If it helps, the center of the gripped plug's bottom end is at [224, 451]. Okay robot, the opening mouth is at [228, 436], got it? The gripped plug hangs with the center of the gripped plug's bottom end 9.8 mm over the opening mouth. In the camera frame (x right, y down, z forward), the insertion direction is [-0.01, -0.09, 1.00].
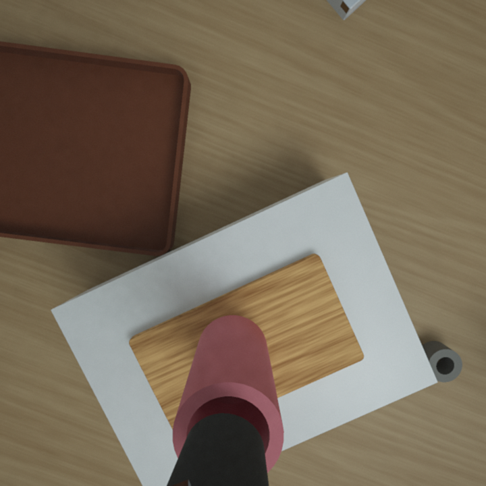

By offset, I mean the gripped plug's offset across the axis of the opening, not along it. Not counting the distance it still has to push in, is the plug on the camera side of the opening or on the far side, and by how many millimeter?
On the camera side, 1.2 mm.

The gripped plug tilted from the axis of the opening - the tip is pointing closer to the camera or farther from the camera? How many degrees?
0.0 degrees

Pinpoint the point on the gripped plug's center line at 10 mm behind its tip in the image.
[221, 474]

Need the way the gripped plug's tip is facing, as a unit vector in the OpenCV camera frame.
[0.04, -0.09, 1.00]

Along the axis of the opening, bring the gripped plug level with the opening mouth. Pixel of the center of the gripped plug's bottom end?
[225, 432]

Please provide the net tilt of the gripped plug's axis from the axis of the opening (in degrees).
2.7 degrees
